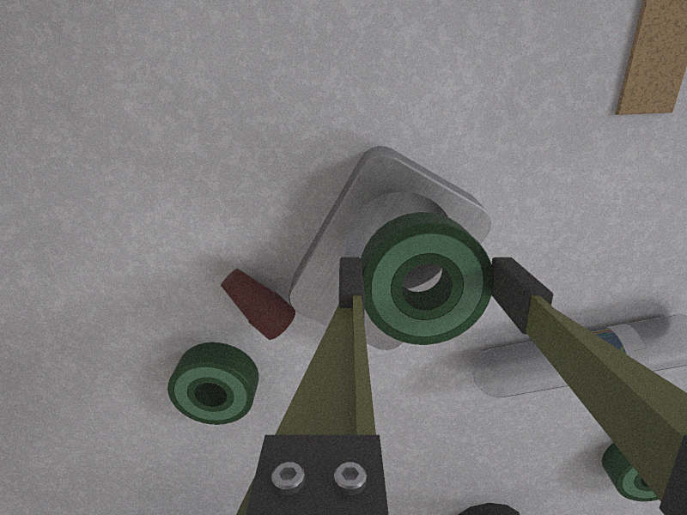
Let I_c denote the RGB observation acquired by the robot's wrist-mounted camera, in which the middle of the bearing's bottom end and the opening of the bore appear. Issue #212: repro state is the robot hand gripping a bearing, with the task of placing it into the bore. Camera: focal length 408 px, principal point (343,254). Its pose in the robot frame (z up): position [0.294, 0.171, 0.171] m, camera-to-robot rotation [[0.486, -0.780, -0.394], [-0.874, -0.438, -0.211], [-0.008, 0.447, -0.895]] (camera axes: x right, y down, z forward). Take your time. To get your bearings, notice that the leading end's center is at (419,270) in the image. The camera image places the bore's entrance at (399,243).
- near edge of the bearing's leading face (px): (402,215)
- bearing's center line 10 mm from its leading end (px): (424,281)
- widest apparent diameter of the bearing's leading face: 121 px
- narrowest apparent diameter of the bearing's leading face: 110 px
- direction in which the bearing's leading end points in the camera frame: [0.00, -0.33, 0.94]
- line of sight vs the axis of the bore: 26 deg
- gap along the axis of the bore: 23.0 mm
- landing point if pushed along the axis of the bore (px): (410,244)
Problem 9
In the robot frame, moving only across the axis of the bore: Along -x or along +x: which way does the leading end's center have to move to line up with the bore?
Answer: -x
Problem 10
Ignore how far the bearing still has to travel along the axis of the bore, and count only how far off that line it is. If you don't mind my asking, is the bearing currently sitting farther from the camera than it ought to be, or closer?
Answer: farther
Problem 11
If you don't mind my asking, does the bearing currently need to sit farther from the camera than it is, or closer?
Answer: closer
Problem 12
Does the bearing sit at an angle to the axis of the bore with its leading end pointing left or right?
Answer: left
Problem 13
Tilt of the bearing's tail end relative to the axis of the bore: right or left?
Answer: right
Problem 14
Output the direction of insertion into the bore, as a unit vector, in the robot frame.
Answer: [0.00, 0.00, -1.00]
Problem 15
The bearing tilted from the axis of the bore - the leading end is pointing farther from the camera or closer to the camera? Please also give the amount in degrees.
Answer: 7 deg farther
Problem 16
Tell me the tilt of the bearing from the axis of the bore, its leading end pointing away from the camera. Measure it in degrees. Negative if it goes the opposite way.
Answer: 7
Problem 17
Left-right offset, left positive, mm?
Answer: -4.4 mm
